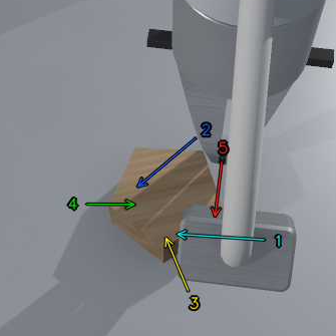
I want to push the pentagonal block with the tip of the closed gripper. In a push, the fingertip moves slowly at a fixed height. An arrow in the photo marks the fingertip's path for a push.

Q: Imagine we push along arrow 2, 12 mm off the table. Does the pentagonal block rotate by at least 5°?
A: Yes
